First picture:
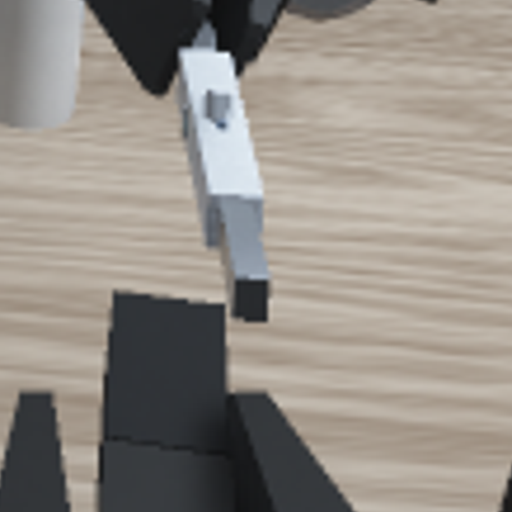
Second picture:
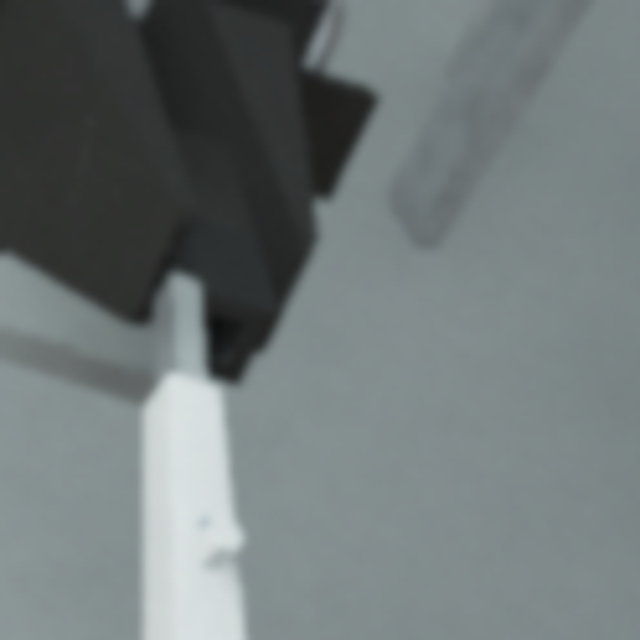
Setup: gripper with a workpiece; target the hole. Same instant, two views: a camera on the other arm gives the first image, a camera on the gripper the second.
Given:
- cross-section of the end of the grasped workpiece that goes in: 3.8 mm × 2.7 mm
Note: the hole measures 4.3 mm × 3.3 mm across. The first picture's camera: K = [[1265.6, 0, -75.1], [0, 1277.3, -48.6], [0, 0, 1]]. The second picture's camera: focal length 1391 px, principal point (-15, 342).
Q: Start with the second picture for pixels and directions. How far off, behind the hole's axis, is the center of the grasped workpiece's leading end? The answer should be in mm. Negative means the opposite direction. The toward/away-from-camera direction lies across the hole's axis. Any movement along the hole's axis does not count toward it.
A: -7
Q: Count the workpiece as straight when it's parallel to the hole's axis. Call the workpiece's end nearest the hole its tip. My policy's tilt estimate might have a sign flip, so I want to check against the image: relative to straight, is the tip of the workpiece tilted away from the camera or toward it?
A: The tip is tilted toward the camera.
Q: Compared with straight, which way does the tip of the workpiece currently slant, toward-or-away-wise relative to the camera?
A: Toward the camera
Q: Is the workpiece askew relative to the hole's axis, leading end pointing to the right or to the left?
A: Right
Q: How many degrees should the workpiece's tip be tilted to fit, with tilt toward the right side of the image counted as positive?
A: -6.5°
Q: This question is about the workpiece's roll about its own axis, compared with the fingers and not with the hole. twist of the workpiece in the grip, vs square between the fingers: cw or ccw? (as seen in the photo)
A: cw
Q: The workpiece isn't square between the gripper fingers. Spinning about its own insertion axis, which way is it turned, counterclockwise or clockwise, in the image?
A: clockwise
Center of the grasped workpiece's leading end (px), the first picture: (251, 300)
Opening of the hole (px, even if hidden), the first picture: (162, 340)
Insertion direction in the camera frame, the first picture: [-0.17, 0.45, -0.88]
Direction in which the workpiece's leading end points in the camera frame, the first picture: [-0.14, 0.23, -0.96]
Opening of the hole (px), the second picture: (219, 338)
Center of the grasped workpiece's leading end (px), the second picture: (176, 289)
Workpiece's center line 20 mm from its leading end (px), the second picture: (184, 455)
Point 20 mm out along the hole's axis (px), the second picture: (250, 466)
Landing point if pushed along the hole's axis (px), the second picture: (175, 283)
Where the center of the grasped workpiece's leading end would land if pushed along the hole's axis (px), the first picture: (252, 310)
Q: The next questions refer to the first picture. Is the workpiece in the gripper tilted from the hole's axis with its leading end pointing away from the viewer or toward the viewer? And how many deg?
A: 13.1° toward
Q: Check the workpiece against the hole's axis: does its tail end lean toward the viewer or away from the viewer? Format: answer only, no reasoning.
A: Away
